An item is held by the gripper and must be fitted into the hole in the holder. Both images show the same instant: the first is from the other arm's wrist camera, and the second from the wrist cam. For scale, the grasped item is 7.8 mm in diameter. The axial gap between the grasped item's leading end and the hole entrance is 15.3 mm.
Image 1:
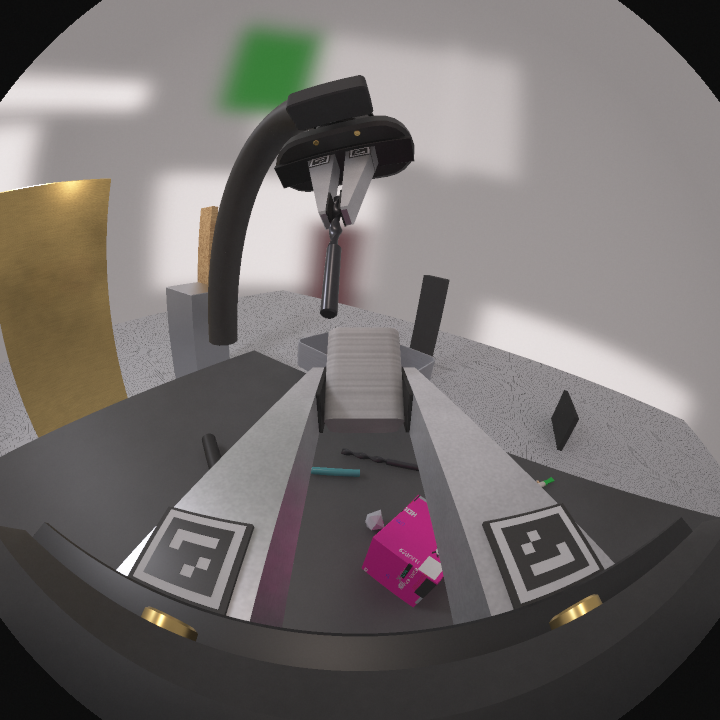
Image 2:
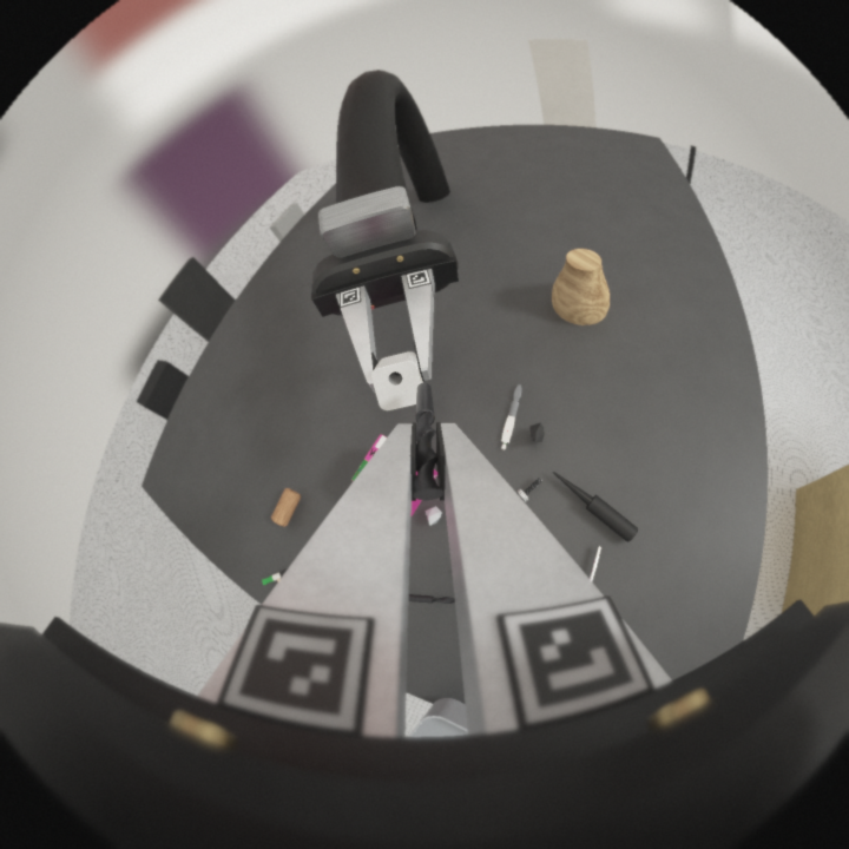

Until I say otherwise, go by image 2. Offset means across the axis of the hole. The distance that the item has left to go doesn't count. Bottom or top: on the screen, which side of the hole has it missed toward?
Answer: bottom
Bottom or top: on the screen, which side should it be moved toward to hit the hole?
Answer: top
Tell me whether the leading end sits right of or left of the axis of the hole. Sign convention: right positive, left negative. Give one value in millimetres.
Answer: 16.2
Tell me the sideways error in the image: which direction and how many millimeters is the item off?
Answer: Right, 16.2 mm
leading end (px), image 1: (328, 314)
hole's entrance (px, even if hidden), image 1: (363, 338)
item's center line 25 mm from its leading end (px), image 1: (331, 273)
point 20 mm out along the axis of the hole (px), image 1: (363, 297)
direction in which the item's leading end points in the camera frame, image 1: [0.00, 0.91, -0.43]
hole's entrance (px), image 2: (395, 378)
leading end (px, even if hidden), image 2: (424, 389)
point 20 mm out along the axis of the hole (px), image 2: (392, 387)
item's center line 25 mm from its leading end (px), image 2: (424, 404)
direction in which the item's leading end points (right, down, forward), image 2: [-0.01, -0.37, 0.93]
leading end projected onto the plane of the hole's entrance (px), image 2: (423, 382)
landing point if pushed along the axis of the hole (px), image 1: (326, 345)
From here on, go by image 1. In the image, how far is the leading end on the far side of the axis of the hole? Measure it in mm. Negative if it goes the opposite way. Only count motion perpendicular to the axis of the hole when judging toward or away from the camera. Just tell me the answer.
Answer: 6.9
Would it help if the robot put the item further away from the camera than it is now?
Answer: No
